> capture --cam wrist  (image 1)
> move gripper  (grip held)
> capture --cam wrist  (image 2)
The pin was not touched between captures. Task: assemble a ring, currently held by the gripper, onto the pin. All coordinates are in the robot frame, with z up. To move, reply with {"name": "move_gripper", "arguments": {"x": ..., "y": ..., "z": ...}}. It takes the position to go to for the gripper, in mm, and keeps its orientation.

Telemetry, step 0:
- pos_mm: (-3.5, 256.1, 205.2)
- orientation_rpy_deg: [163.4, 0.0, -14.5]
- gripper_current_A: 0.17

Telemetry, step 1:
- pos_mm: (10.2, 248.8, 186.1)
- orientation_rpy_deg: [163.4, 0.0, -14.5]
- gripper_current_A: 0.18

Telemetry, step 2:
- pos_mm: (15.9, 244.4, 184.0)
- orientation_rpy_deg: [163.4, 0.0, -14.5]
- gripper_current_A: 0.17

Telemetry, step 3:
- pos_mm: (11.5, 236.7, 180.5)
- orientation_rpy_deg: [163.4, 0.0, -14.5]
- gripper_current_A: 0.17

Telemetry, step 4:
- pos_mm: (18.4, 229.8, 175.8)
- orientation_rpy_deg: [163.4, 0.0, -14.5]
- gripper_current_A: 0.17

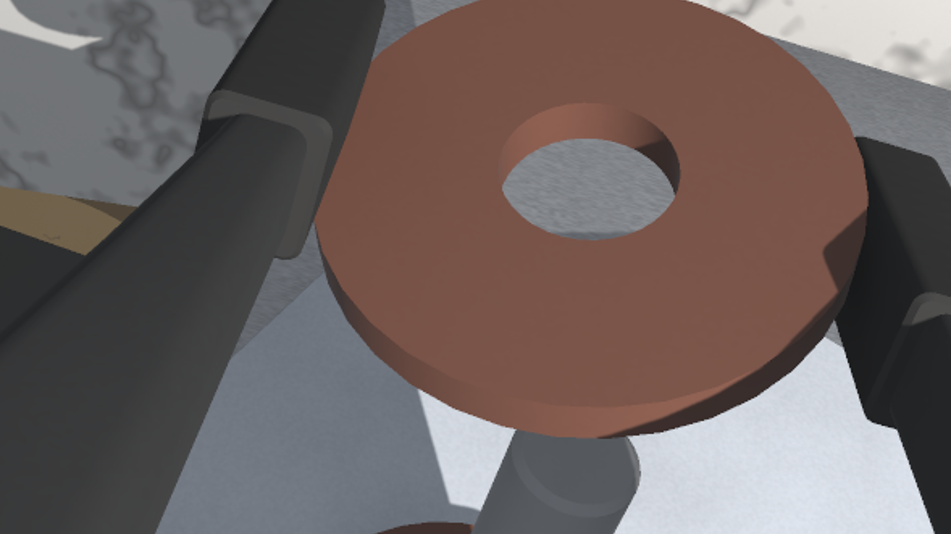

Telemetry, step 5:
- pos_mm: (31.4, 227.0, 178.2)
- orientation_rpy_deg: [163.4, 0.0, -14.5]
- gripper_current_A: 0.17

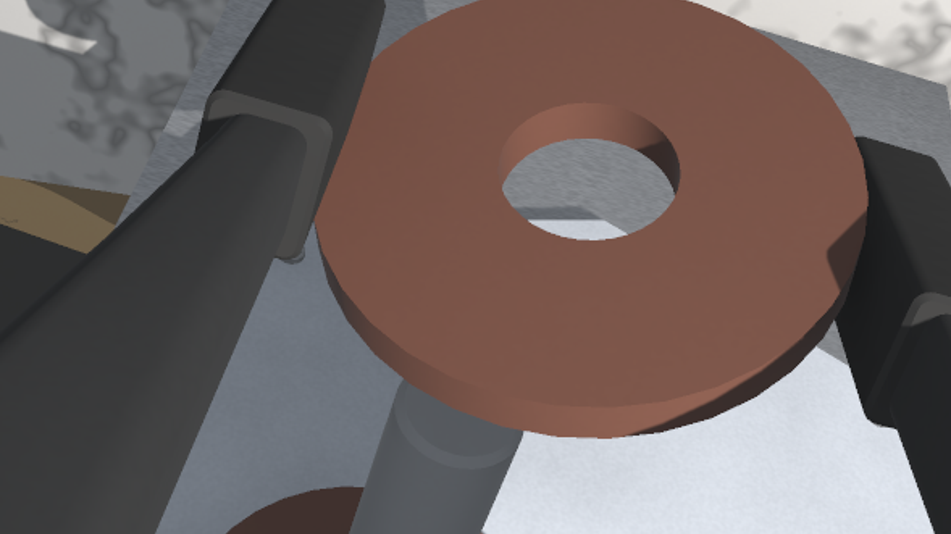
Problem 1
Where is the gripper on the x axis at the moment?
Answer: 31.4 mm

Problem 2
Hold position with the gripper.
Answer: {"name": "move_gripper", "arguments": {"x": 31.4, "y": 227.0, "z": 178.2}}
